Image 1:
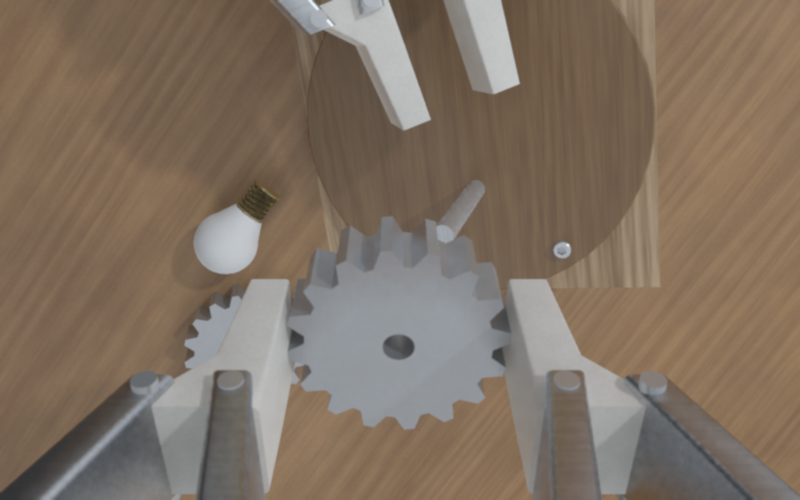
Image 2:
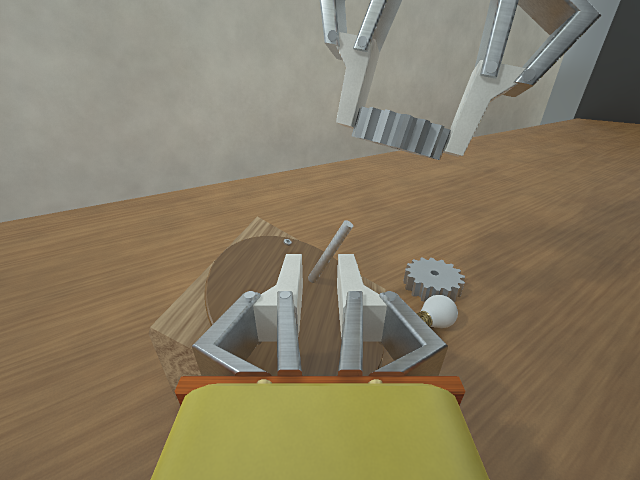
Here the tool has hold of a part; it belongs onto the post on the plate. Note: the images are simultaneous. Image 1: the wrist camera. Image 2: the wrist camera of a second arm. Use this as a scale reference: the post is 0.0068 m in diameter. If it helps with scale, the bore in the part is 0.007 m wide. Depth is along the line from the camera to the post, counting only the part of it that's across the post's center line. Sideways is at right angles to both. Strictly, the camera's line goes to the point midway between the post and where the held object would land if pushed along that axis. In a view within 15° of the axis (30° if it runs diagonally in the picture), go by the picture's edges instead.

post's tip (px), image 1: (442, 235)
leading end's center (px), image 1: (398, 308)
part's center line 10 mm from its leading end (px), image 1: (398, 334)
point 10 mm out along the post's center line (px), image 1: (434, 246)
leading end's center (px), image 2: (394, 148)
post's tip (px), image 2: (348, 223)
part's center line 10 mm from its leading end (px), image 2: (401, 128)
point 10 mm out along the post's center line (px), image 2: (356, 211)
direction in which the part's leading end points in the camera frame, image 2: [-0.25, 0.91, 0.33]
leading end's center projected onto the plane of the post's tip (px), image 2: (346, 222)
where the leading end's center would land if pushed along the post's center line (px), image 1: (448, 235)

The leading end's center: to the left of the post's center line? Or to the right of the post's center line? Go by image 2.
left

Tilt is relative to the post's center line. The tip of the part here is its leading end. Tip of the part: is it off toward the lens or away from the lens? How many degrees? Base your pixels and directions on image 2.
Toward the lens, 11°

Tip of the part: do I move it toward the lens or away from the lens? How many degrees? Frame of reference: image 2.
Away from the lens, 11°

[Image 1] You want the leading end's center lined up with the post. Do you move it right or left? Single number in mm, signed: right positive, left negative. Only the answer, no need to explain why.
-1.8

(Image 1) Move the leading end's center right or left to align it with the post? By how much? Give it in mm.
left, 1.8 mm
